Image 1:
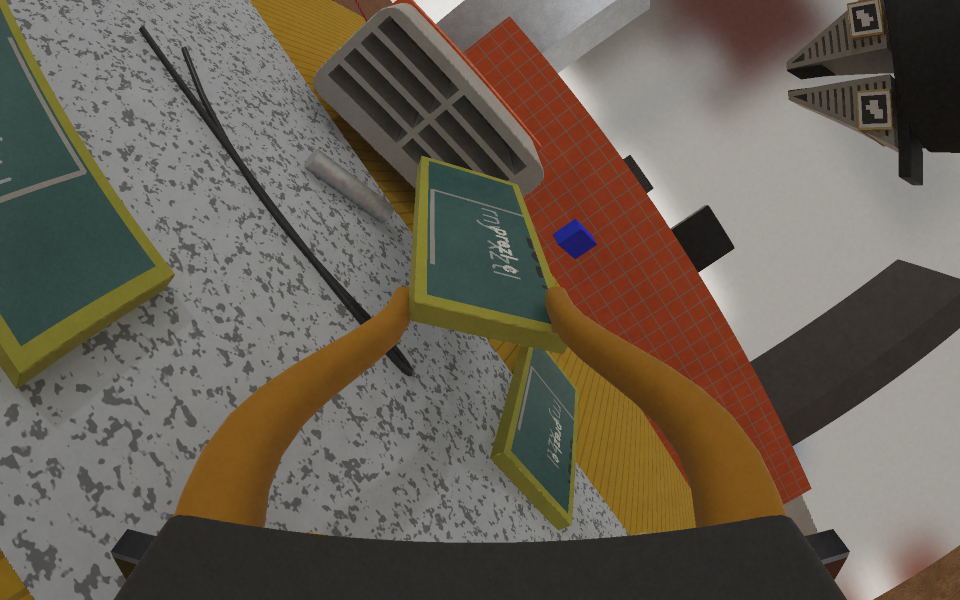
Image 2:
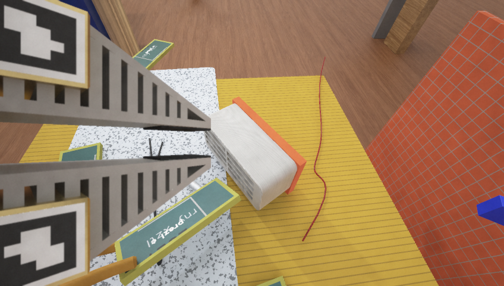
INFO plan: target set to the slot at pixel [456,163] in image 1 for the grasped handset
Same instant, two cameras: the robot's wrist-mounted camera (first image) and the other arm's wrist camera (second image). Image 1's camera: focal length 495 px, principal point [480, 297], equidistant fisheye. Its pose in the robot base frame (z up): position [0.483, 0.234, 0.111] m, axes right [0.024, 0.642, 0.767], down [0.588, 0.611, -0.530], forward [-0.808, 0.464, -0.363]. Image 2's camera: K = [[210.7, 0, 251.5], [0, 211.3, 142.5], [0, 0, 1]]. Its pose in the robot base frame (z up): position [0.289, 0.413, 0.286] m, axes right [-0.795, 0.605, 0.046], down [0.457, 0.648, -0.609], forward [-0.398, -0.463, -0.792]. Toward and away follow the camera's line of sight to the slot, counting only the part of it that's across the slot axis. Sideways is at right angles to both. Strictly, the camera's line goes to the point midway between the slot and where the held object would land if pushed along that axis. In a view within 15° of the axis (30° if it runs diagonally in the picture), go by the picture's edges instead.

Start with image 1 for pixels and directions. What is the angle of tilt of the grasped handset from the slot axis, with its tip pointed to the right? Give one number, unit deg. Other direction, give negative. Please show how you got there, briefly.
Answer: Tip at [468, 176]
50 mm back along its center line: [475, 218]
If it were straight, that would be at [468, 217]
The difference has a component of 6.8 px to the right
At about 2.22 px/mm, that's 6.8 / 2.22 = 3.1 mm
Its back end leans asin(3.1 / 50) = 4° that way, so its tip points to the left
So: -4
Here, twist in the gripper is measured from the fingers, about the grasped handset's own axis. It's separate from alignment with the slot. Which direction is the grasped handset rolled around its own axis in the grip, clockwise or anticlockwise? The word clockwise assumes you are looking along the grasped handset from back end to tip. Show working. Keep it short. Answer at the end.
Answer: Across its tip, its midline runs from [419, 162] to [515, 190]
Square in the fingers, that would run from [417, 178] to [518, 174]
So it's rolled about 20° clockwise
So: Clockwise
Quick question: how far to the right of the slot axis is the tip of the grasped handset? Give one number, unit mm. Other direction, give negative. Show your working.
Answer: Tip at [468, 176], slot at [456, 163]
Gap along the axis ≈ 20.4 mm
Pushed straight in, it lands at [468, 163]
Its miss has a component of 12.1 px to the right
Scale that way ≈ 1.74 px/mm
Offset = 12.1 / 1.74 = 7.0 mm
So: 7.0
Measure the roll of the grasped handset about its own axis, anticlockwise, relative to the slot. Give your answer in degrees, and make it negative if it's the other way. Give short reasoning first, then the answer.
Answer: Across its tip, its midline runs from [419, 162] to [515, 190]
Matched to the slot, that would run from [434, 140] to [500, 209]
So it's rolled about 30° anticlockwise
So: 30
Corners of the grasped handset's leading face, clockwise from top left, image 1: [421, 155], [517, 184], [512, 196], [417, 168]
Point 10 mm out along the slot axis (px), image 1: [455, 169]
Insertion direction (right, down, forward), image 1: [-0.02, -0.59, 0.81]
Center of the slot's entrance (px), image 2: [239, 178]
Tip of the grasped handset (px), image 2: [228, 187]
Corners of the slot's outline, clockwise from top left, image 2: [227, 161], [253, 193], [252, 196], [227, 165]
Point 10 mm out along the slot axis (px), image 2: [233, 182]
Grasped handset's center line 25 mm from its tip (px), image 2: [210, 199]
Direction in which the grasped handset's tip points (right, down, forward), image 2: [0.76, -0.46, 0.45]
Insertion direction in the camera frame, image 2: [0.80, -0.46, 0.40]
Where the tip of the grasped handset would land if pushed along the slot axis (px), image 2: [241, 179]
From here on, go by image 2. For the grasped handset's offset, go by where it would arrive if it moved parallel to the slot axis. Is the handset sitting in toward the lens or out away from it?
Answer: in
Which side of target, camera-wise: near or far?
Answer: Near.
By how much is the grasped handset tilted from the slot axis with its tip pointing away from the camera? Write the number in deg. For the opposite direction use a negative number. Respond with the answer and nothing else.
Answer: 3
